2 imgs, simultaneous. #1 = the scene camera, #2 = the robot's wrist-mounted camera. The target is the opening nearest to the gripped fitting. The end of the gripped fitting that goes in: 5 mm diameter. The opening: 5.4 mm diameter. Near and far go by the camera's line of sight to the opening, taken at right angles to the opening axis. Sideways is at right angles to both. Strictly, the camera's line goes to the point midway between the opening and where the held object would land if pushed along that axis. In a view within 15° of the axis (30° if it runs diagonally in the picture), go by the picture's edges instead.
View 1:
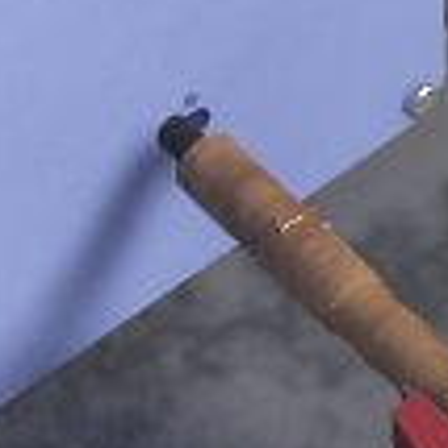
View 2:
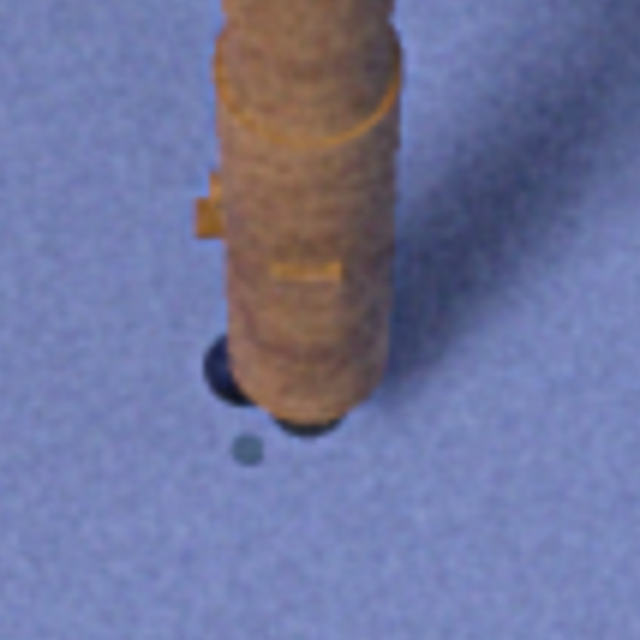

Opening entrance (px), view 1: [194, 125]
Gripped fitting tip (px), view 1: [170, 129]
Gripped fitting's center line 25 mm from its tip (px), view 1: [292, 244]
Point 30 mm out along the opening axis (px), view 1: [340, 264]
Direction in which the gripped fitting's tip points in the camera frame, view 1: [-0.66, -0.58, 0.47]
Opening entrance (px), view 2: [248, 366]
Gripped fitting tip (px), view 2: [308, 402]
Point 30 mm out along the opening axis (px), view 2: [237, 99]
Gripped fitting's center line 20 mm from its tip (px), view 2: [308, 238]
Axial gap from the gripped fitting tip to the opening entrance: 0 mm
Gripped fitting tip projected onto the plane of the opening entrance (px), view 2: [308, 404]
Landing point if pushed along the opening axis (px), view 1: [170, 128]

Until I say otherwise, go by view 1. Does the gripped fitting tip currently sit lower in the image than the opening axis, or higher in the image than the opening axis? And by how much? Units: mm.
2 mm lower

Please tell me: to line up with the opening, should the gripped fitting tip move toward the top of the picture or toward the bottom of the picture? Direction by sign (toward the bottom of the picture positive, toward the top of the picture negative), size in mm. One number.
-2

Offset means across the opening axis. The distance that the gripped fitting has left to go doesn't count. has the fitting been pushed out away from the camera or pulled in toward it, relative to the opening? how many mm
pulled in toward the camera, 4 mm

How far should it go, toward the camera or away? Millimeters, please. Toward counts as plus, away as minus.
-4 mm
